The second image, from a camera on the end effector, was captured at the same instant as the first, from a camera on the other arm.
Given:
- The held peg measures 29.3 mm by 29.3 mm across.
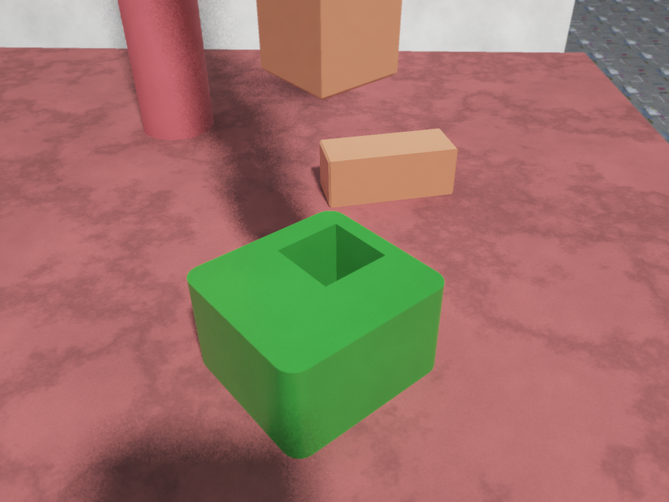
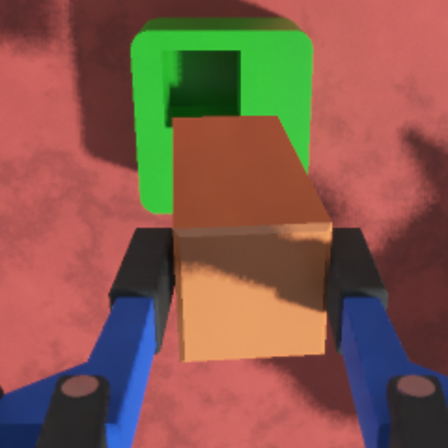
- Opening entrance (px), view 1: (331, 252)
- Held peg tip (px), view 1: (328, 73)
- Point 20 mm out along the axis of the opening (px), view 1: (330, 208)
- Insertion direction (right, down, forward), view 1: [0.01, 0.82, 0.58]
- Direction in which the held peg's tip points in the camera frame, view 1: [0.00, 0.78, 0.62]
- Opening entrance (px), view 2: (201, 90)
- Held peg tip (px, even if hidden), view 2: (225, 164)
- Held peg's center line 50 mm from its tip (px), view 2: (241, 239)
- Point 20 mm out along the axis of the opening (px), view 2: (201, 101)
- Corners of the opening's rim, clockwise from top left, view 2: (161, 50), (240, 50), (240, 127), (164, 128)
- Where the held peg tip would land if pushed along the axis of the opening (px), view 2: (222, 105)
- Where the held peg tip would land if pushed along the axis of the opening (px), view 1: (331, 268)
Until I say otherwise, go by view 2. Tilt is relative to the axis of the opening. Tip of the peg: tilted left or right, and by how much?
Left by 3°
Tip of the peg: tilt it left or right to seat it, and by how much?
Right by 3°
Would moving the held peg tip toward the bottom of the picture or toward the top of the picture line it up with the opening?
Up
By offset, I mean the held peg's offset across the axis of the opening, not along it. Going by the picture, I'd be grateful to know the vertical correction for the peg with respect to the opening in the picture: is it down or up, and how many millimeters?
Up, 6.2 mm
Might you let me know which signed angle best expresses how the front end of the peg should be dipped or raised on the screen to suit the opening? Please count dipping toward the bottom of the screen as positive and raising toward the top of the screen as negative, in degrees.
+2°
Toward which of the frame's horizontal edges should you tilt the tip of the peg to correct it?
Toward the bottom edge
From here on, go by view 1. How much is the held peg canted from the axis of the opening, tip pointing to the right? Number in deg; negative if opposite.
-1
